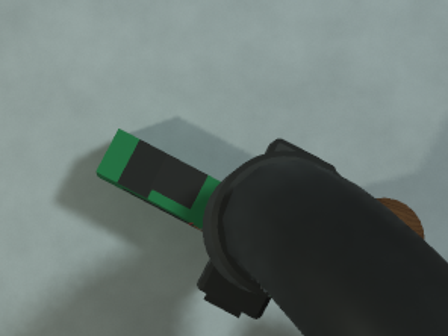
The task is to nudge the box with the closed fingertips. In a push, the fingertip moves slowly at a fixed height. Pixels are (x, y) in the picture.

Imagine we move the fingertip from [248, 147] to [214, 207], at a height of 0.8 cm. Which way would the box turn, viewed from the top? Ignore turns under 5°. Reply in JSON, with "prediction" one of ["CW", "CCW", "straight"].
{"prediction": "CW"}
